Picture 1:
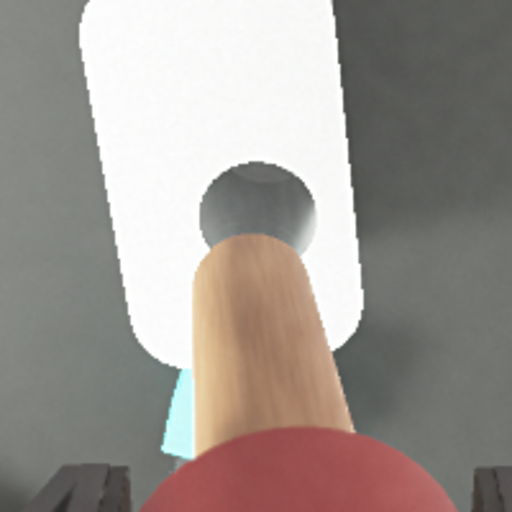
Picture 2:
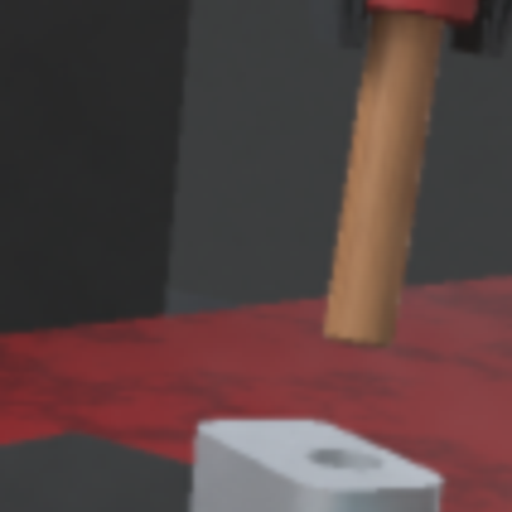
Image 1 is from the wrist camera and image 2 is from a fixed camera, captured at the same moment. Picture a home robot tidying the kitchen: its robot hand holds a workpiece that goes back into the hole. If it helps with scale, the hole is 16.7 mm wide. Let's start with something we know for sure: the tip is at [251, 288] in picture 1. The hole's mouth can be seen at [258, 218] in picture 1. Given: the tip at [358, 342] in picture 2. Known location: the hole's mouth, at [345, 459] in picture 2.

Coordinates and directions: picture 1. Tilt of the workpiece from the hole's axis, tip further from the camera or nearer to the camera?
Further
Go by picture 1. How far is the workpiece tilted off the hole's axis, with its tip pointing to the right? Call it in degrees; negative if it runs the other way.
-5
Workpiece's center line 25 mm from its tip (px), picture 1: [262, 367]
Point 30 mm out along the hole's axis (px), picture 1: [249, 306]
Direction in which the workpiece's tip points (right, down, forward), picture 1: [-0.09, -0.32, 0.94]
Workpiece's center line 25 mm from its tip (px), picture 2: [376, 220]
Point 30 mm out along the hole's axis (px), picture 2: [360, 317]
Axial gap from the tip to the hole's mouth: 24.8 mm
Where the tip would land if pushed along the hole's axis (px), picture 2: [345, 459]
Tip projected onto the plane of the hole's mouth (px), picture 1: [258, 217]
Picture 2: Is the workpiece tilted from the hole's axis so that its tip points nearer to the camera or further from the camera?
Nearer
